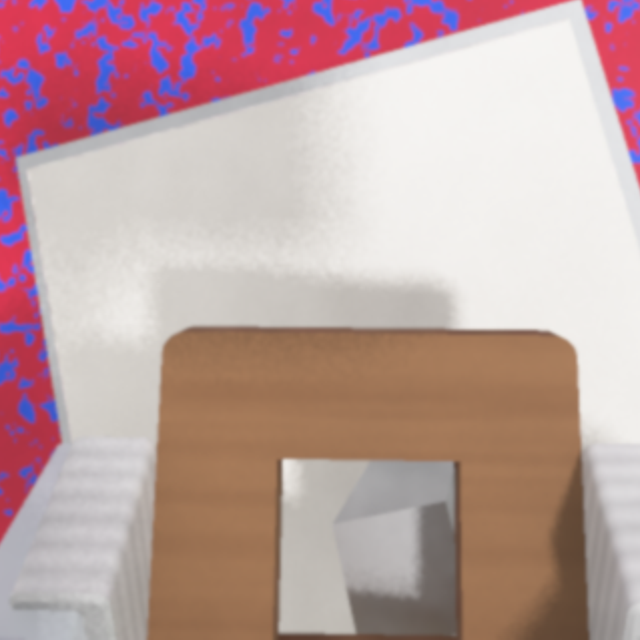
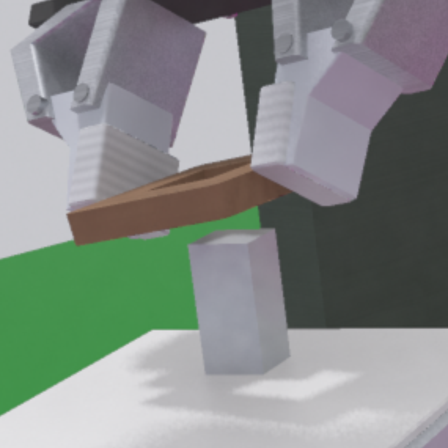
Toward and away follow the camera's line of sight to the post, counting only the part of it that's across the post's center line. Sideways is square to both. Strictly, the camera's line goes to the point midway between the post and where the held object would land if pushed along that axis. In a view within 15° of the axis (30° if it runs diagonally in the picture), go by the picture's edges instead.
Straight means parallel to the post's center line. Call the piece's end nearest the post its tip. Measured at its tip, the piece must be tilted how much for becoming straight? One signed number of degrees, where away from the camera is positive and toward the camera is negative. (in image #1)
-6°
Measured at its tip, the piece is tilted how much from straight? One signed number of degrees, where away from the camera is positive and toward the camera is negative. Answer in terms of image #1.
+6°
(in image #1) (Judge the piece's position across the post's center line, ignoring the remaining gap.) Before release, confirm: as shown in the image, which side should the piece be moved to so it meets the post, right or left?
Right
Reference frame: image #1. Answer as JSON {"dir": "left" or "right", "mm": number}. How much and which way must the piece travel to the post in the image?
{"dir": "right", "mm": 5.2}
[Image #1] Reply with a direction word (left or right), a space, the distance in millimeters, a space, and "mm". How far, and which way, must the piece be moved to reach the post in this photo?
right 5.2 mm
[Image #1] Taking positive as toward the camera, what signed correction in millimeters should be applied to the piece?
-5.3 mm
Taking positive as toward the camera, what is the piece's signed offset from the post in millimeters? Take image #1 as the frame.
+5.3 mm
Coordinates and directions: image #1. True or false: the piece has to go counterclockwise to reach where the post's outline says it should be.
True.
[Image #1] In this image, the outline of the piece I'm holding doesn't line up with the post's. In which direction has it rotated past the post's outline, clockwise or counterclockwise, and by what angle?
Clockwise, 14°.
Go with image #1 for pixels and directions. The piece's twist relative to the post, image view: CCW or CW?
CW
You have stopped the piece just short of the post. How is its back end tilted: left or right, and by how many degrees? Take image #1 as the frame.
Right, 8°
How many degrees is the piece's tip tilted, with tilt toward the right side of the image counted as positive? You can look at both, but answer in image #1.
-8°
